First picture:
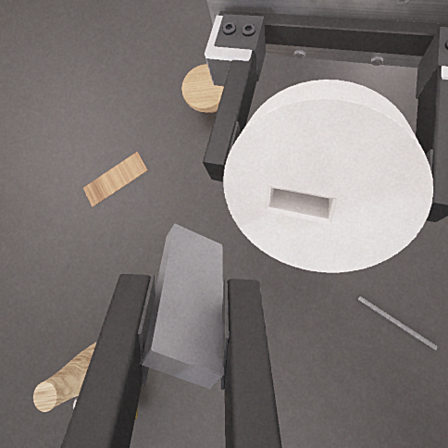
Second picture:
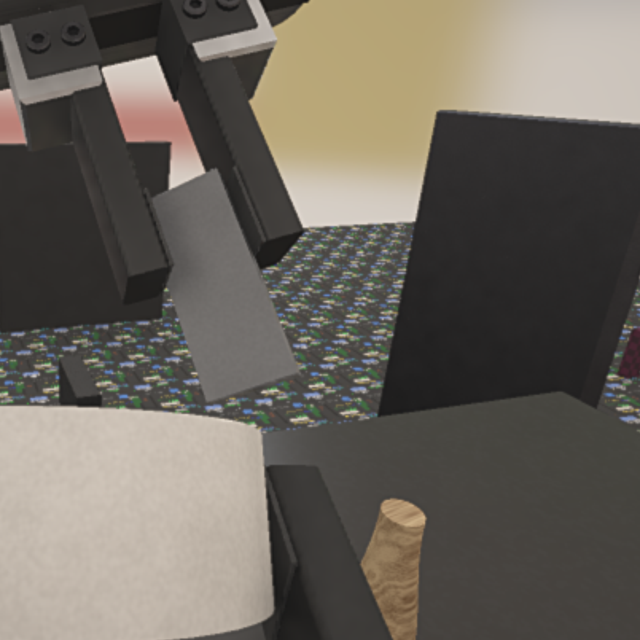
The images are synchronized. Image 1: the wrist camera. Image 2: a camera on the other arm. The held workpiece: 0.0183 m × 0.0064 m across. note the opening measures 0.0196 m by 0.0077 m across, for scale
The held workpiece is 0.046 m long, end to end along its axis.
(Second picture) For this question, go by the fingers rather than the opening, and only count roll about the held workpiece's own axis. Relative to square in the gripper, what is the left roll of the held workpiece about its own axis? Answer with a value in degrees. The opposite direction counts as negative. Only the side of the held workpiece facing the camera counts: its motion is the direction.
+26

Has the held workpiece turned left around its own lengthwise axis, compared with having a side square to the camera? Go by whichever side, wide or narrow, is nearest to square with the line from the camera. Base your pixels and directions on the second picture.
yes

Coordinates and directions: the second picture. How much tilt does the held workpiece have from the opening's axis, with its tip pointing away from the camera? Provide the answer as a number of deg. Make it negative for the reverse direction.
+3

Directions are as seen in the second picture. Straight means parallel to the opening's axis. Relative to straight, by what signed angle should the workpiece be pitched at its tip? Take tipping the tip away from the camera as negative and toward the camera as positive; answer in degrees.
+3°

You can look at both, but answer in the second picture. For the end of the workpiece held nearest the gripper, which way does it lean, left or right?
left

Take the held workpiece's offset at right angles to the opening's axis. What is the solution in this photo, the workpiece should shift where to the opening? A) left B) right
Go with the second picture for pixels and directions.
A

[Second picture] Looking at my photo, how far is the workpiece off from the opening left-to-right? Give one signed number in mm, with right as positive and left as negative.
+29.5 mm

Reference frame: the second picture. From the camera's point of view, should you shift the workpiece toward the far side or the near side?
The near side

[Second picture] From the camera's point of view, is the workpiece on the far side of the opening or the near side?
The far side

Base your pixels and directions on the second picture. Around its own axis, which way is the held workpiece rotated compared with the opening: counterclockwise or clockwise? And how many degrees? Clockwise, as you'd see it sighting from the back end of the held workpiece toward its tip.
clockwise, 26°
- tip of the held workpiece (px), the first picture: (194, 240)
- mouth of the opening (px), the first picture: (299, 205)
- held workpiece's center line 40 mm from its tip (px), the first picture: (184, 346)
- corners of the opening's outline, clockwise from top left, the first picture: (270, 189), (333, 201), (328, 221), (267, 208)
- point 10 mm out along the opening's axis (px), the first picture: (296, 222)
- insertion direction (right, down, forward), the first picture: [0.31, -0.43, 0.85]
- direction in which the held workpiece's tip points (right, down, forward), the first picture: [0.03, -0.46, 0.89]
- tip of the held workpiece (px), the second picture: (254, 389)
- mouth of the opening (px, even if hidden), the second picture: (92, 436)
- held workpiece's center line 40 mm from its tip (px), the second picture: (189, 213)
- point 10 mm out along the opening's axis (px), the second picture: (93, 377)
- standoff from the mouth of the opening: 10.9 mm
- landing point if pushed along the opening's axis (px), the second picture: (258, 446)
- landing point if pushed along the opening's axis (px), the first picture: (204, 222)

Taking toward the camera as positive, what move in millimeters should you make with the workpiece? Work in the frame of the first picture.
21.8 mm

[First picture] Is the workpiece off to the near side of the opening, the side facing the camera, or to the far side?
far
